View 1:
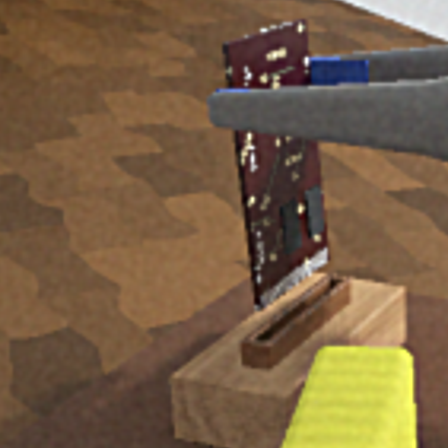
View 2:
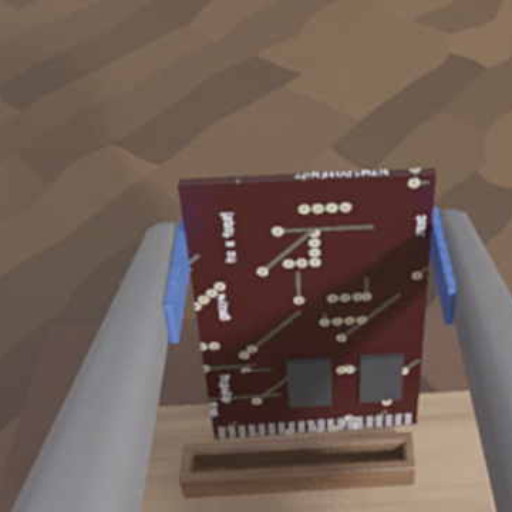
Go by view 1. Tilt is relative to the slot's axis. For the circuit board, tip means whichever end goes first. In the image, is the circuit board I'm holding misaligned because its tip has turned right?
Yes

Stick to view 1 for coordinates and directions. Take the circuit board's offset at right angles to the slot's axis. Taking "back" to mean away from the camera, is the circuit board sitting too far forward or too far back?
too far back

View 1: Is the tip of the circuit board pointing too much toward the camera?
Yes

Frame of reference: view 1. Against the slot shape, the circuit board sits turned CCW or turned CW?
CCW

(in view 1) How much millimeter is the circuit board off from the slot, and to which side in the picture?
0.9 mm to the left

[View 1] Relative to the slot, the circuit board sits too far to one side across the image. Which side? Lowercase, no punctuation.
left
